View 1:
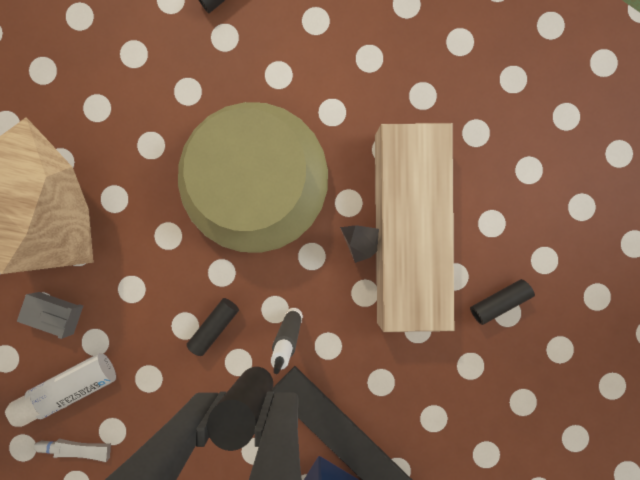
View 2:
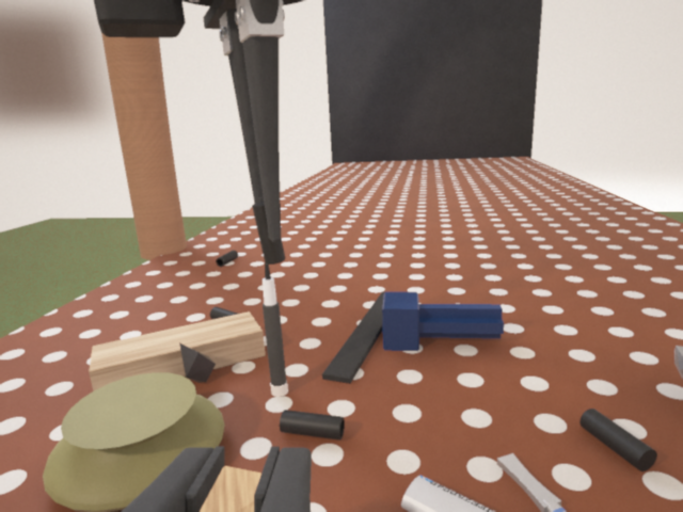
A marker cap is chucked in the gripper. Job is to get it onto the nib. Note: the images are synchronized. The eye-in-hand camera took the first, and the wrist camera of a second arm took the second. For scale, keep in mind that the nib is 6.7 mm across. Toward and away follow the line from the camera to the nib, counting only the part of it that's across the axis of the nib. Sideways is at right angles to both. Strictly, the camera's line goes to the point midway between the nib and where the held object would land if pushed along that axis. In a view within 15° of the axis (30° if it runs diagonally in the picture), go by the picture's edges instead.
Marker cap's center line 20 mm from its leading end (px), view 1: (241, 407)
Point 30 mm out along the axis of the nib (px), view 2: (260, 206)
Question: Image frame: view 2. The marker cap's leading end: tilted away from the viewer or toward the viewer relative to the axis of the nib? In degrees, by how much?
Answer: Away, 2°
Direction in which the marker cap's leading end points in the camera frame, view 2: [0.15, 0.93, 0.34]
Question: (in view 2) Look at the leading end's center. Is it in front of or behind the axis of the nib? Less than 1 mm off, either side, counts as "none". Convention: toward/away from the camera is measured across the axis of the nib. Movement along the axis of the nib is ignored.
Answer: In front
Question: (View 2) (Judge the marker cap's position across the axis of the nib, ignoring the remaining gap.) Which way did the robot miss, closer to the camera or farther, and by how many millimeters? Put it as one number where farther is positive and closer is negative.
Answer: -5.1 mm
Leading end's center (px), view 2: (275, 260)
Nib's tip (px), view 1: (276, 371)
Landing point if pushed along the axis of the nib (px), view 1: (257, 381)
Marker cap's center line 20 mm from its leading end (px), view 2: (267, 223)
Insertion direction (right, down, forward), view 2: [0.05, 0.96, 0.29]
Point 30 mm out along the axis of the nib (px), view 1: (260, 420)
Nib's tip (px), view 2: (266, 262)
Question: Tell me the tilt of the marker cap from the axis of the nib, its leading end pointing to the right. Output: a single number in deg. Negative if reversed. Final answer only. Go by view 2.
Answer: 6
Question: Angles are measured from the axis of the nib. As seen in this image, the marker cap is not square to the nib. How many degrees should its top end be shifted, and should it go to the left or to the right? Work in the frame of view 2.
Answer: 6 degrees, to the right
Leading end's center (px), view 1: (256, 384)
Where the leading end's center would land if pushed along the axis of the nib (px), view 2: (275, 264)
